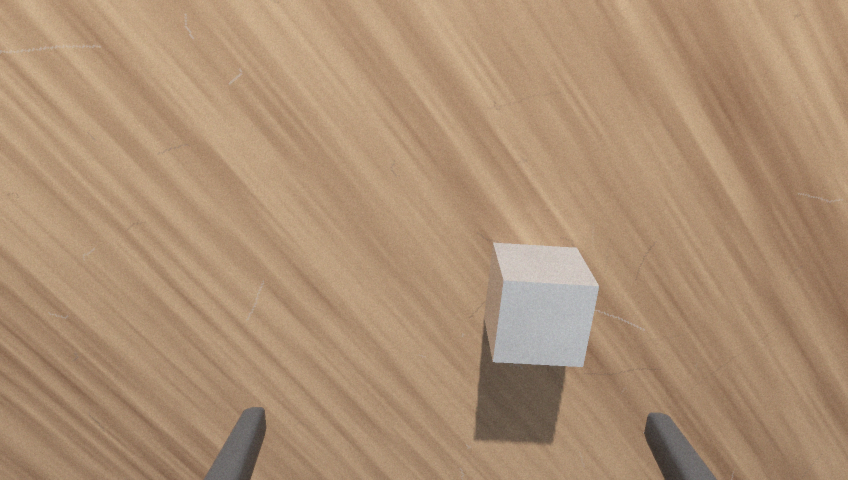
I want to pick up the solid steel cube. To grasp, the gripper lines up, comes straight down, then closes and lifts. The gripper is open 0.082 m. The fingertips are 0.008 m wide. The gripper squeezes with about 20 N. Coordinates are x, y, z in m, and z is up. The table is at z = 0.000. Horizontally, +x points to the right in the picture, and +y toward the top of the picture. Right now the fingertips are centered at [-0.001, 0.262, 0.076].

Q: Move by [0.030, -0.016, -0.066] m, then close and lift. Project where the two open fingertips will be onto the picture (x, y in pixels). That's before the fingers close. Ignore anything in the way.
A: [411, 324] and [664, 328]

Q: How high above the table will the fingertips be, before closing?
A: 0.010 m

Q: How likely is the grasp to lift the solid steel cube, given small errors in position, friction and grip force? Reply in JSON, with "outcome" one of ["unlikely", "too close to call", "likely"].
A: {"outcome": "likely"}

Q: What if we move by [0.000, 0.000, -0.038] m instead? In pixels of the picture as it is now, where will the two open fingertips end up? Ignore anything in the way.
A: [297, 326] and [599, 331]

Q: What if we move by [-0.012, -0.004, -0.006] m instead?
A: [222, 416] and [583, 421]

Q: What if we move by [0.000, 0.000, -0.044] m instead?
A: [301, 316] and [593, 321]
